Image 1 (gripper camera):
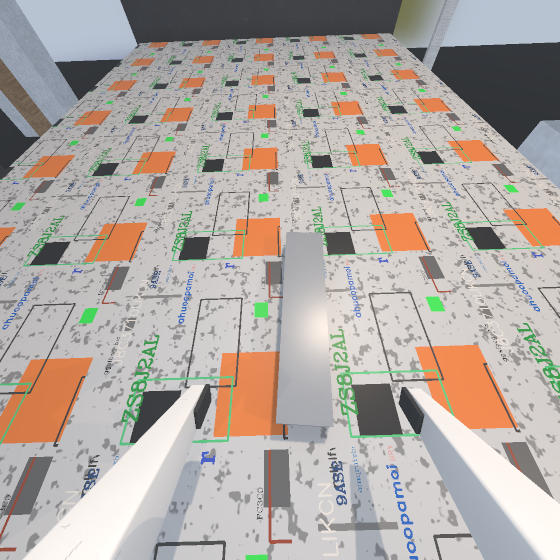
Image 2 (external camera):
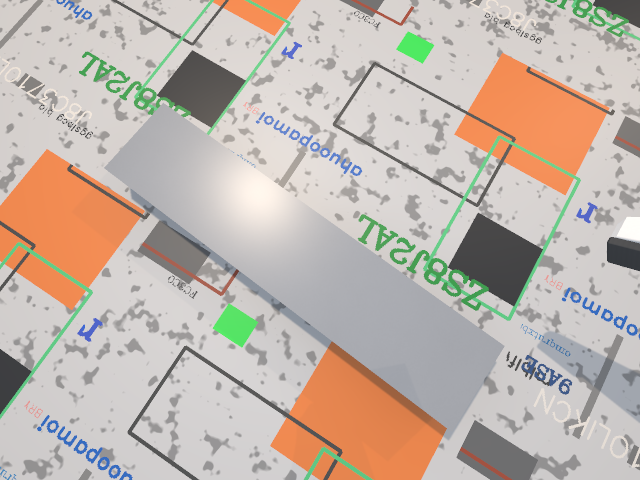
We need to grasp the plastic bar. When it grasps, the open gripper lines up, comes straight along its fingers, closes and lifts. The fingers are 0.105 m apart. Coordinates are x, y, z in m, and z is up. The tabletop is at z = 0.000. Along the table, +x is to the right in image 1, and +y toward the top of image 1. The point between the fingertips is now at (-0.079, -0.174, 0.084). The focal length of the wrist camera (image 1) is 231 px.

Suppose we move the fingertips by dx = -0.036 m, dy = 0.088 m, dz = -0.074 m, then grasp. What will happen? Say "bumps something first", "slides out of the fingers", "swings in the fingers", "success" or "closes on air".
bumps something first

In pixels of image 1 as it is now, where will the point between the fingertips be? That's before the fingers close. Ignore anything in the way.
(260, 308)

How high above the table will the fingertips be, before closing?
0.010 m

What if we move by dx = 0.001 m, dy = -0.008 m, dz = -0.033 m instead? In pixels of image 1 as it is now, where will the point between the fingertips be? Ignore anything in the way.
(303, 412)

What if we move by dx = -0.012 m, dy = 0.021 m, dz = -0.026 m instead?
(283, 364)

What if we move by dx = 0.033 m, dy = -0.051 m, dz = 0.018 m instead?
(404, 539)

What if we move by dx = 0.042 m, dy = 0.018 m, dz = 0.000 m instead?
(372, 360)

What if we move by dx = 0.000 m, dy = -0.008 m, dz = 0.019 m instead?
(307, 408)

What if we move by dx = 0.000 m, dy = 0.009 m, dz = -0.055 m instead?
(298, 389)

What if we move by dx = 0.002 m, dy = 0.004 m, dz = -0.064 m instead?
(301, 398)

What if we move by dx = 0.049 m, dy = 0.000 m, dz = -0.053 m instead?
(365, 402)
